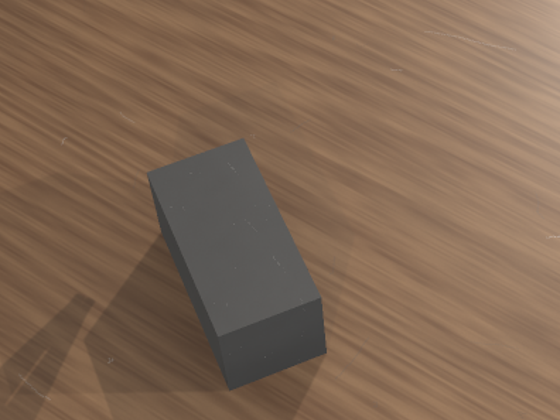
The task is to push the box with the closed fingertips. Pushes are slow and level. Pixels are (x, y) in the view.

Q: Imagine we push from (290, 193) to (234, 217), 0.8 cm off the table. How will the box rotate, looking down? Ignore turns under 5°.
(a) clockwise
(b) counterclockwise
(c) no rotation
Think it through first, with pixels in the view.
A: In the view, it goes mostly left.
The center of mass is at (236, 262). Projected to the push's height, it's at (240, 282).
The push's line passes above the center of mass.
Pushing left, above the center of mass, turns it counterclockwise.
Answer: b
